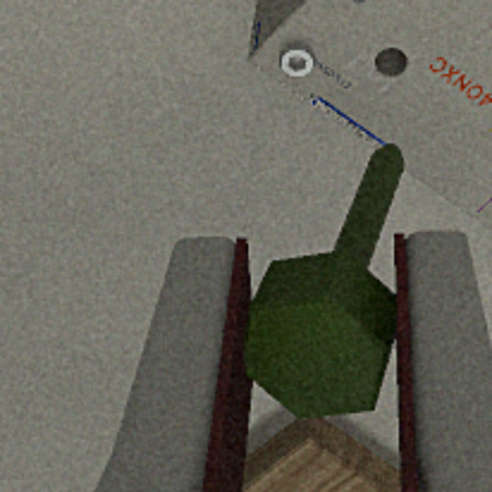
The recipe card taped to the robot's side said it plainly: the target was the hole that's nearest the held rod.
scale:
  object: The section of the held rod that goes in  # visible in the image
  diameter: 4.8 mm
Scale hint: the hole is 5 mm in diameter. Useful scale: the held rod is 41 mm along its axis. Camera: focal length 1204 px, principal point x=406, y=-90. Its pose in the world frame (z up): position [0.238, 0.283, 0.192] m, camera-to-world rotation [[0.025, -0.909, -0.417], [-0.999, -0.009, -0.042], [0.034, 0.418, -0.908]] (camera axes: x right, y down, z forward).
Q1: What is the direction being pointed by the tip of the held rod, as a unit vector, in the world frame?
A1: [-0.05, -0.23, -0.97]
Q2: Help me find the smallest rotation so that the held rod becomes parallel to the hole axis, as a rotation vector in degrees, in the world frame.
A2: [13, -3, 0]
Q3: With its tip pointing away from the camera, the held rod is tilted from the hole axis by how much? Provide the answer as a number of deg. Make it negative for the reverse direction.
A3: +3.4
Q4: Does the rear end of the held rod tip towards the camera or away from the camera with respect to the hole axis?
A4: towards
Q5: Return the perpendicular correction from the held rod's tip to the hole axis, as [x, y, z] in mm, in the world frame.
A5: [0.5, -0.4, 0.0]
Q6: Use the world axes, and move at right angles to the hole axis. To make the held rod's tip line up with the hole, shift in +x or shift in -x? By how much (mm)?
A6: 1 mm +x
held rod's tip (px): x=391, y=151
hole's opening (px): x=391, y=62
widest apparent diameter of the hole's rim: 33 px
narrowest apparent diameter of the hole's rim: 28 px
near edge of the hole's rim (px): x=390, y=48
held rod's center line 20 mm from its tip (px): x=357, y=240
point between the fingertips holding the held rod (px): x=323, y=292
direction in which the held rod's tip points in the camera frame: [0.20, -0.36, 0.91]
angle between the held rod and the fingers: 13.9°
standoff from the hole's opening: 22 mm
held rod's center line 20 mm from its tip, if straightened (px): x=395, y=249
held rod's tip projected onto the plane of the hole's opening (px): x=388, y=65
